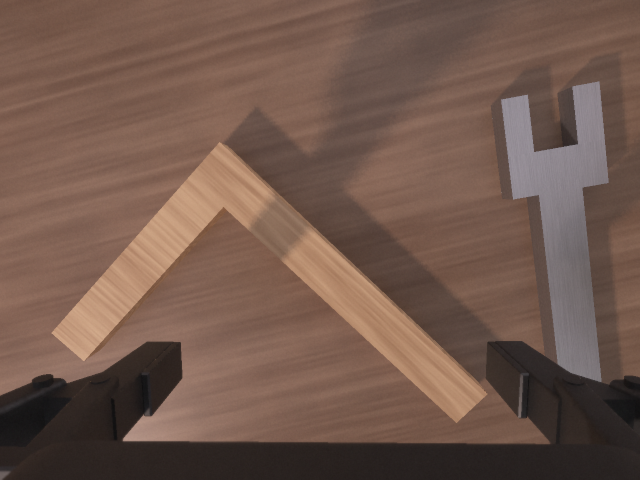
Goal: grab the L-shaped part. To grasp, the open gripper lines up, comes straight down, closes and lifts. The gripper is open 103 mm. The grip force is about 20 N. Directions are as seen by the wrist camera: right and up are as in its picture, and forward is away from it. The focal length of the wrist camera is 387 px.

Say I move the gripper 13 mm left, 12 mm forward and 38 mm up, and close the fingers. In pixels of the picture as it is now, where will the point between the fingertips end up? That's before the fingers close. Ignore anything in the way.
(296, 246)

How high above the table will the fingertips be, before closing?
22 mm

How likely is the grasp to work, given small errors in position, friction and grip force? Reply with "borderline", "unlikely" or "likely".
unlikely
